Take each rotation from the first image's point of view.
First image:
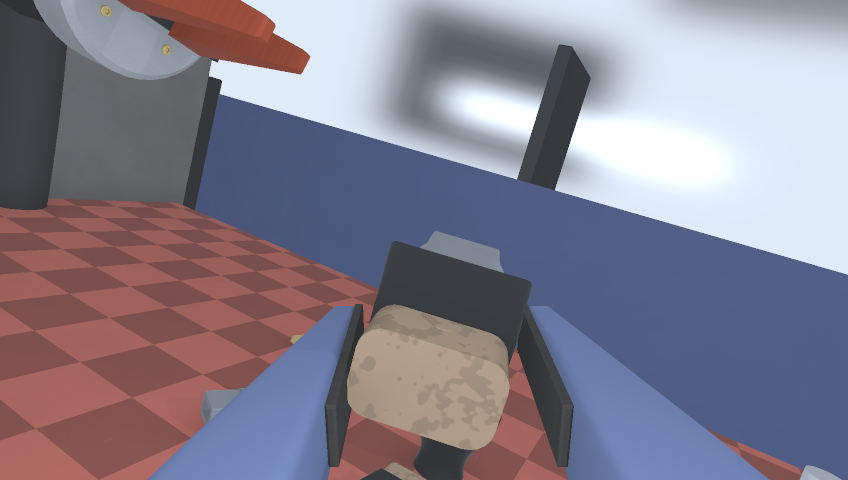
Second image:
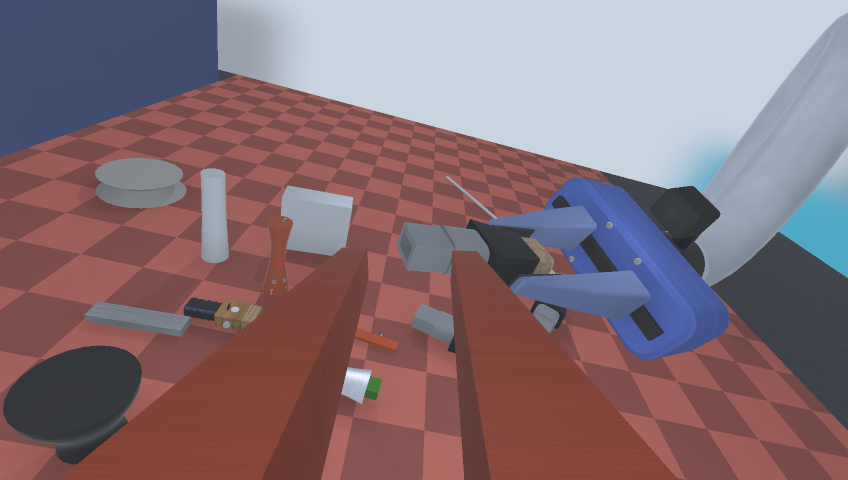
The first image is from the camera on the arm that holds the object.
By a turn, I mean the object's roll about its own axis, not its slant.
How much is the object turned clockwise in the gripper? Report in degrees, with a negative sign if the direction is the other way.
15
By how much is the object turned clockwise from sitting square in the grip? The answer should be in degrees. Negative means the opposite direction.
15
